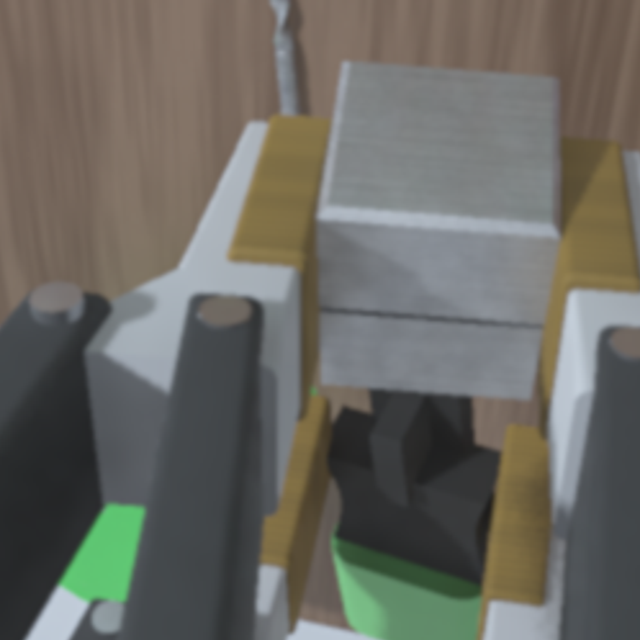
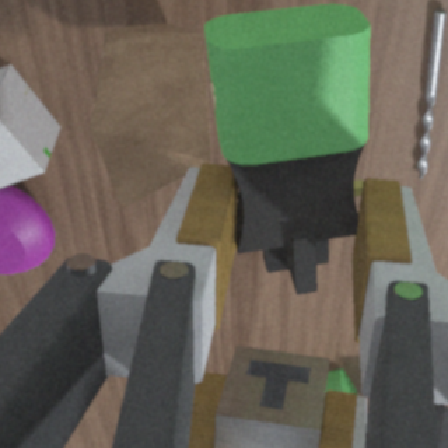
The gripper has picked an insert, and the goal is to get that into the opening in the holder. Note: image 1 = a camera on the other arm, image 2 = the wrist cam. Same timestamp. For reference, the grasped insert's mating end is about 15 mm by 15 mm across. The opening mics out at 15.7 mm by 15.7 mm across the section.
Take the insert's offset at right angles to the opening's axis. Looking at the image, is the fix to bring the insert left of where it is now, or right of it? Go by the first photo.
The fix is to bring it right.
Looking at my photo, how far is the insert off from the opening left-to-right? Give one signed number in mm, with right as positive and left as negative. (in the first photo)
-2.8 mm
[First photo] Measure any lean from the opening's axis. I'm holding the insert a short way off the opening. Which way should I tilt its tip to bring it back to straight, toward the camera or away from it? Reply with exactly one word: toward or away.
toward
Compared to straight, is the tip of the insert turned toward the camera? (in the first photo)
No
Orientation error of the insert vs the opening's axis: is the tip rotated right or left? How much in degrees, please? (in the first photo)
7 deg left
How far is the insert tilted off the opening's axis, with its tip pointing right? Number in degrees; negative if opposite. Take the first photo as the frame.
-7
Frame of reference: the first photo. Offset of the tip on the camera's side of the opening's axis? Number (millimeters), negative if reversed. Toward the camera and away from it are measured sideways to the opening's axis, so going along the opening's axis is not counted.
-7.0
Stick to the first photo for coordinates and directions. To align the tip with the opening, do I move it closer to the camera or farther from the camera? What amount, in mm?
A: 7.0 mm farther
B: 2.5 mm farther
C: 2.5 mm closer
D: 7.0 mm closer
D
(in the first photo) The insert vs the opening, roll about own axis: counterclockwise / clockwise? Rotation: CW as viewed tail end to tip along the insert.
Counterclockwise
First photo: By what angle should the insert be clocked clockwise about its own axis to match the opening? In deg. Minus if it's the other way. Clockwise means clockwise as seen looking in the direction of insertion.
+19
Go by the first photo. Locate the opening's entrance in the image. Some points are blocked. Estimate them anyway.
(432, 311)
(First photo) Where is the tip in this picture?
(405, 401)
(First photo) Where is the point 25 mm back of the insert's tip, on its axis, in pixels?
(417, 501)
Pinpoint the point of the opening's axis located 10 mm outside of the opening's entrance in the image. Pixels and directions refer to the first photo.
(428, 359)
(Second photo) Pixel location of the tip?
(300, 274)
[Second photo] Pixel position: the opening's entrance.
(275, 385)
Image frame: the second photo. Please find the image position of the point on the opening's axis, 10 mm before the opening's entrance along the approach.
(278, 355)
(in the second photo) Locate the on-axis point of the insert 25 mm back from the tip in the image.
(295, 181)
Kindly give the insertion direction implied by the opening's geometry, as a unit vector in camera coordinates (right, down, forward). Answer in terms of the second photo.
[-0.08, 0.82, 0.57]
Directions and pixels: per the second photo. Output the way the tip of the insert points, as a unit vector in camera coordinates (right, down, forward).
[0.04, 0.79, 0.62]
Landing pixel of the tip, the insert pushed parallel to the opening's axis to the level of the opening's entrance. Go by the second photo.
(291, 367)
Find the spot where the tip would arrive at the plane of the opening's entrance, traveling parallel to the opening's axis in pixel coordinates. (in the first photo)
(413, 267)
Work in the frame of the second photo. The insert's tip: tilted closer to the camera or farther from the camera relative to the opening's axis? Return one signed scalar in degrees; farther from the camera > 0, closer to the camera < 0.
+3
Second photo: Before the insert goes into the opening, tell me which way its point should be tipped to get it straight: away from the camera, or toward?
Toward
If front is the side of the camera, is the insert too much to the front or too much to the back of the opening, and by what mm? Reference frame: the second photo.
Too much to the back, 6.7 mm.
